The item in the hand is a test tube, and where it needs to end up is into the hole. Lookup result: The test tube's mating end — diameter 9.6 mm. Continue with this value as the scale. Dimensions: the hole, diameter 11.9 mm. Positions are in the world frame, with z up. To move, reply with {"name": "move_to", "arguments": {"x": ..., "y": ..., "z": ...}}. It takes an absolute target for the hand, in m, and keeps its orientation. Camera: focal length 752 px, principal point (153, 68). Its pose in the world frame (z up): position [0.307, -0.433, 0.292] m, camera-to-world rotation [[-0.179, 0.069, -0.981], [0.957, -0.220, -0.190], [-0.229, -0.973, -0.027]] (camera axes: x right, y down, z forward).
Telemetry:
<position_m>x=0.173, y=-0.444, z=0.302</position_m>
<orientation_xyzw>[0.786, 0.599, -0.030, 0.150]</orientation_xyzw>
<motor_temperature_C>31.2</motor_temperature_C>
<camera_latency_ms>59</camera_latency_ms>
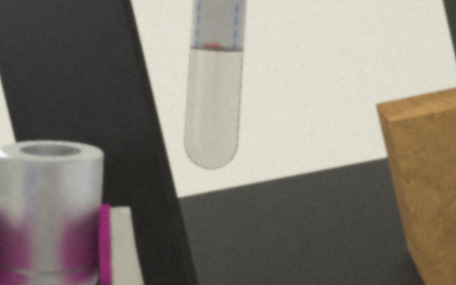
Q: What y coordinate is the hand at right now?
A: -0.444
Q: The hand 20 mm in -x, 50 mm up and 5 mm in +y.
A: {"name": "move_to", "arguments": {"x": 0.153, "y": -0.439, "z": 0.352}}
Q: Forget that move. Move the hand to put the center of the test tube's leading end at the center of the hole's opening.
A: {"name": "move_to", "arguments": {"x": 0.167, "y": -0.474, "z": 0.311}}
